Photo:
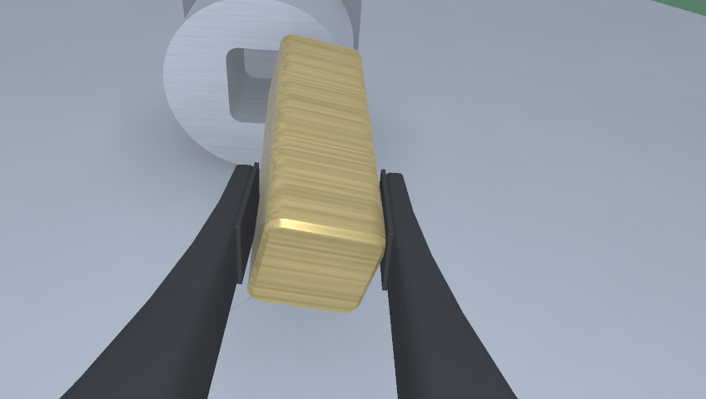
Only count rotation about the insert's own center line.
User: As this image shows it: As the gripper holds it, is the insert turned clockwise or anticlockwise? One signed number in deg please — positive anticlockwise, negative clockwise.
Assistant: -13

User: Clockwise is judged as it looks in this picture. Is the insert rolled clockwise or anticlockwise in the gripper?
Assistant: clockwise

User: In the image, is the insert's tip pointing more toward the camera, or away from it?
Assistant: away

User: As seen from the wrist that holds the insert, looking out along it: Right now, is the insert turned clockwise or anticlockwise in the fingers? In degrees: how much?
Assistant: 13° clockwise
